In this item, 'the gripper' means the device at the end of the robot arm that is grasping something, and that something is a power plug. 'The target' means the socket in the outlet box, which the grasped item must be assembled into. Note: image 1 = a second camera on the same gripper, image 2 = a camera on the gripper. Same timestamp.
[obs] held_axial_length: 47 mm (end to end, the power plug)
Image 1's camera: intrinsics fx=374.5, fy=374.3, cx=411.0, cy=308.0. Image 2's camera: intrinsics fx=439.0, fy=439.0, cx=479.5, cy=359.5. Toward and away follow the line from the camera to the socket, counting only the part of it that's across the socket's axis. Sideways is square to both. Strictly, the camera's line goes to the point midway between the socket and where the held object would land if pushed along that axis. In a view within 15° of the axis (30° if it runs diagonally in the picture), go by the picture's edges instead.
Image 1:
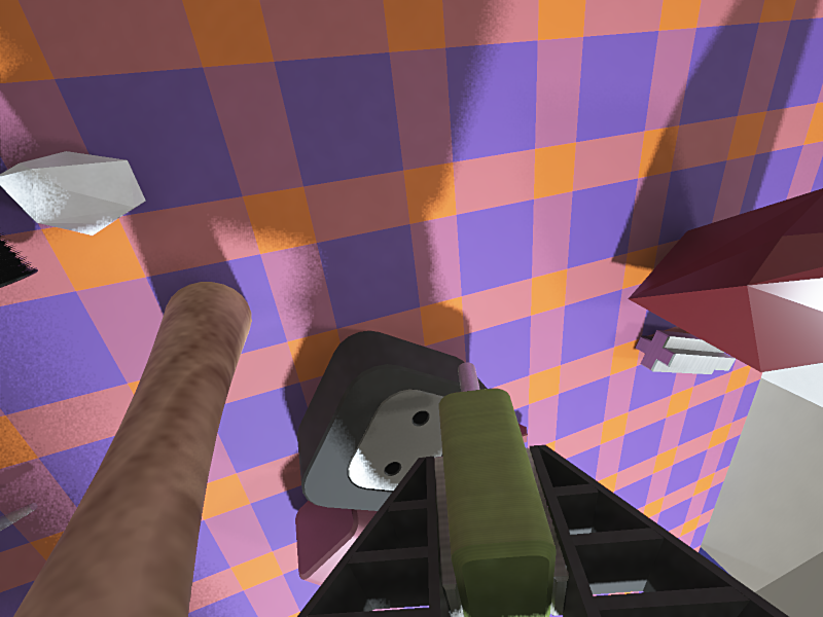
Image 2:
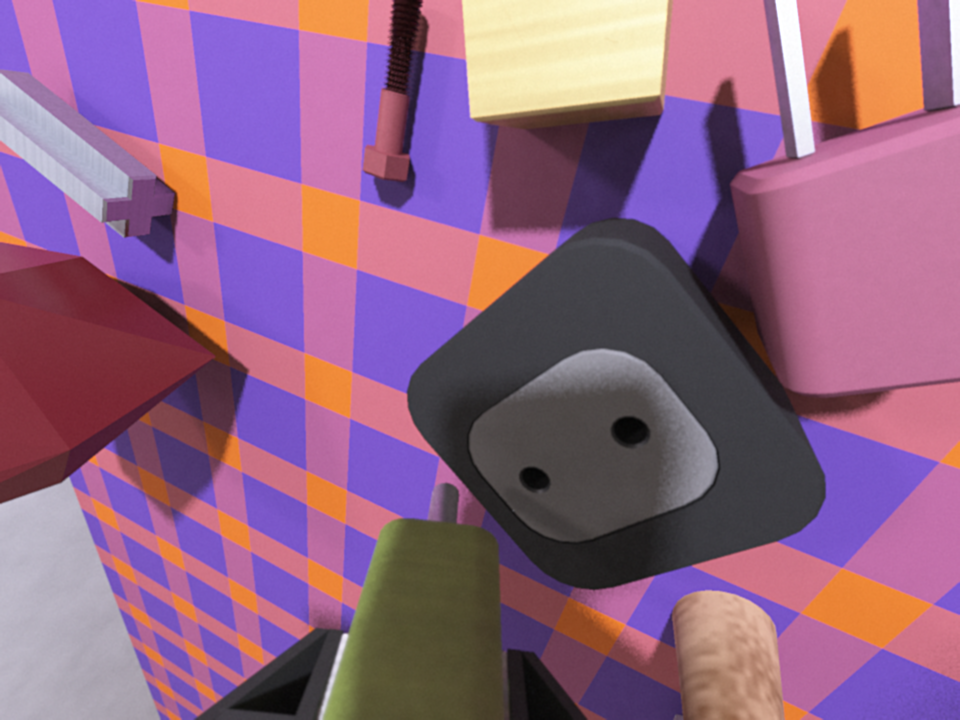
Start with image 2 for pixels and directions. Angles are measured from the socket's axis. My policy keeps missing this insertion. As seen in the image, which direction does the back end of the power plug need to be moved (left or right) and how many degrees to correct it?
Left, 19 degrees
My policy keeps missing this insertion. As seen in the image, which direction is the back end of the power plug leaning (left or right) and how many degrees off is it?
Right, 19 degrees
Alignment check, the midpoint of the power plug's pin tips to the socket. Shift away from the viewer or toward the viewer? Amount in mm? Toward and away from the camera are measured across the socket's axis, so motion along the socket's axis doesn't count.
21.1 mm toward
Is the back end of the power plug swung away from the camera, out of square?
No
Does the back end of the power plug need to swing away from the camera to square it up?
Yes
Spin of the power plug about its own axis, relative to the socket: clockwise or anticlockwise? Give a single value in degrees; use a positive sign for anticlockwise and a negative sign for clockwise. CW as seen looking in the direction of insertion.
39
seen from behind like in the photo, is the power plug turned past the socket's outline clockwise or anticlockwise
anticlockwise
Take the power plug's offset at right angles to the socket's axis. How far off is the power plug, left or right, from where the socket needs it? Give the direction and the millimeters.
14.7 mm left
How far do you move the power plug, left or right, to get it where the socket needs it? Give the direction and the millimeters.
14.7 mm right
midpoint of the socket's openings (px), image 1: (406, 444)
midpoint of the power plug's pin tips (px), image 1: (469, 394)
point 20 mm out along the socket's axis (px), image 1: (431, 499)
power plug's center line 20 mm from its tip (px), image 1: (481, 461)
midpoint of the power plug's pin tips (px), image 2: (440, 536)
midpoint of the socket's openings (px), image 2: (578, 458)
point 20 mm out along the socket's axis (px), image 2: (548, 555)
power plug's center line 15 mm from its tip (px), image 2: (429, 617)
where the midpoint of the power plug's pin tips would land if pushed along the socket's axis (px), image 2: (462, 499)
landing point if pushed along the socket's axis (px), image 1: (454, 375)
